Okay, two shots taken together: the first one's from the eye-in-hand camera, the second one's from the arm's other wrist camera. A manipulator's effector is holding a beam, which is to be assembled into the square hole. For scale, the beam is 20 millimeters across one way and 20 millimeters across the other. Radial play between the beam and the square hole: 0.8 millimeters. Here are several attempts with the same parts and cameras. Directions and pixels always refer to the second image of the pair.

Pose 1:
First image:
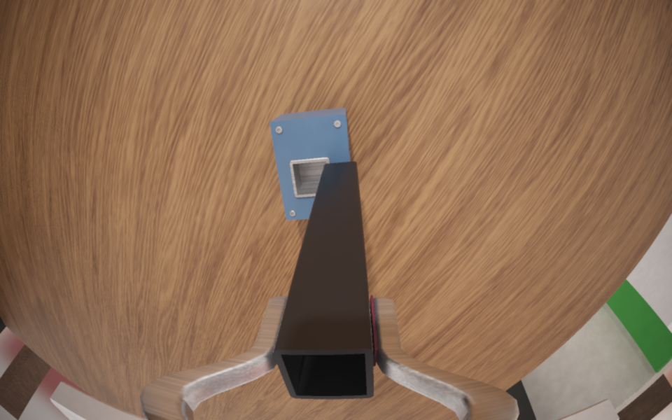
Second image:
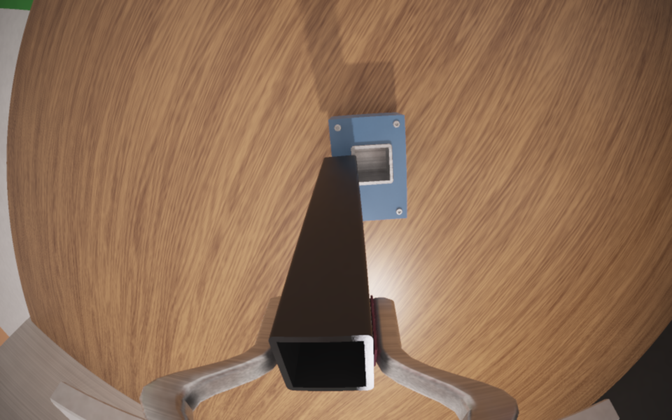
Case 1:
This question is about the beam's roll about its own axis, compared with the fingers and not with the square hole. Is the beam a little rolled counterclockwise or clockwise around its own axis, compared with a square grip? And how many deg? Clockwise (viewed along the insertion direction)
4° counterclockwise
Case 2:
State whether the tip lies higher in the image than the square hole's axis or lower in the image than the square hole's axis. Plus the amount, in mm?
3.0 mm lower
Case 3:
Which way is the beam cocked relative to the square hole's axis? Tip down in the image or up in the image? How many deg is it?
3° up
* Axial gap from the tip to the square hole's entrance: 6.9 mm

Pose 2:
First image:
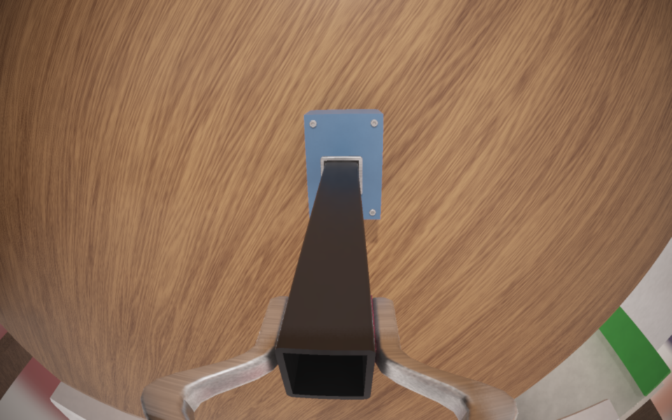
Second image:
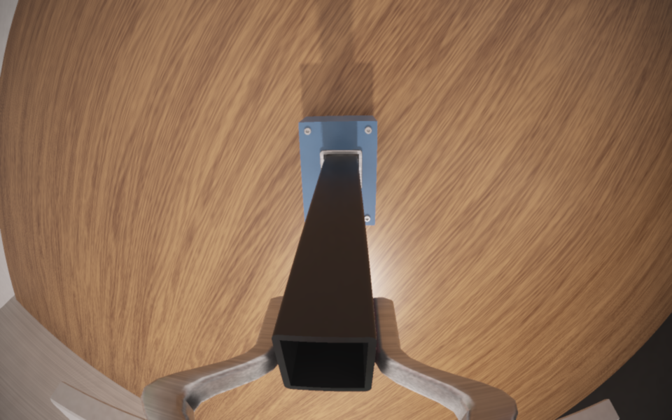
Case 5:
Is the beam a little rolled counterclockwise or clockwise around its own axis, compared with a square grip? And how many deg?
0°
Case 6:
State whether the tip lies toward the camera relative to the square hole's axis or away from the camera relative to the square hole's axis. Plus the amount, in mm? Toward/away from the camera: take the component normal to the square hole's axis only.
0.0 mm
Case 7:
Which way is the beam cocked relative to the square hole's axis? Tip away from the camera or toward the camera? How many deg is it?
0°
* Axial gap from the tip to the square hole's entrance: 2.0 mm

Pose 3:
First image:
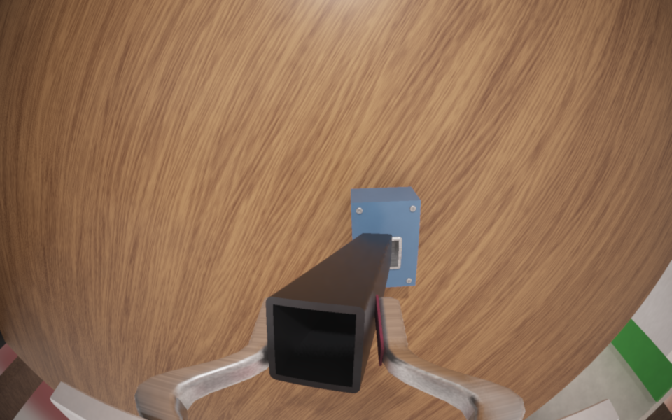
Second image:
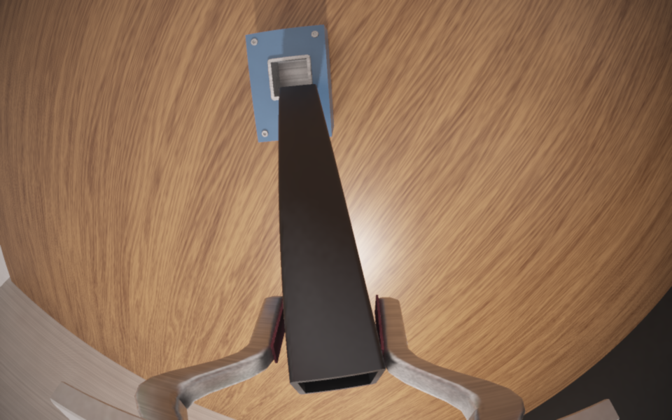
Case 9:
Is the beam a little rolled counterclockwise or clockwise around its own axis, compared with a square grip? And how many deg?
2° clockwise
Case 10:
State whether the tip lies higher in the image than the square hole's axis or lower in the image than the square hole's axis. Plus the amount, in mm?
13.1 mm lower
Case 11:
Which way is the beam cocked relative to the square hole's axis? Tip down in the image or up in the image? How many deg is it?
19° up
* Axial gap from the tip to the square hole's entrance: 16.3 mm

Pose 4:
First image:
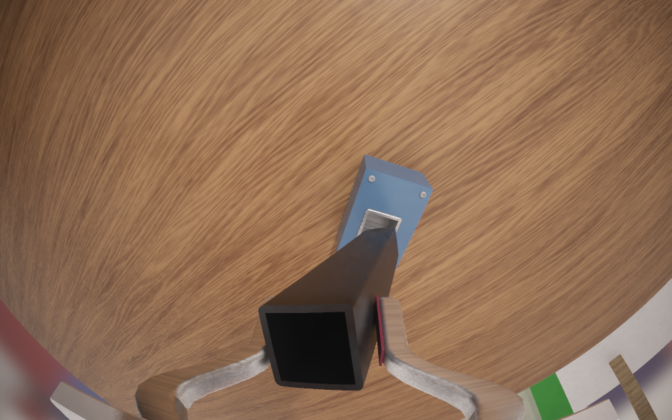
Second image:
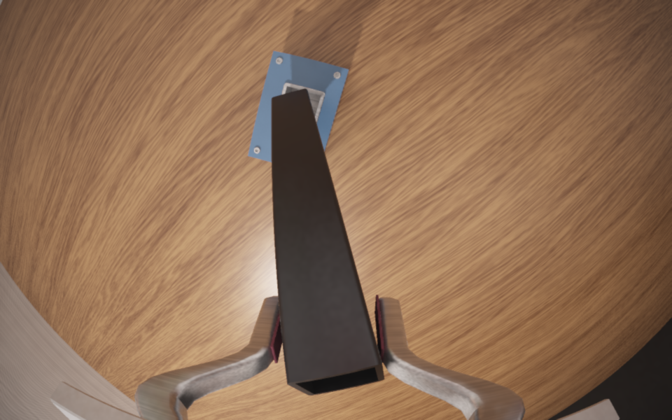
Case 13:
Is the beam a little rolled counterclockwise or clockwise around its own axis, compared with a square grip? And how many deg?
8° counterclockwise
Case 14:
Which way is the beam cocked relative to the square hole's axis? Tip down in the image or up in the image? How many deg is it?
22° up
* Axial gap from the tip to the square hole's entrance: 17.2 mm
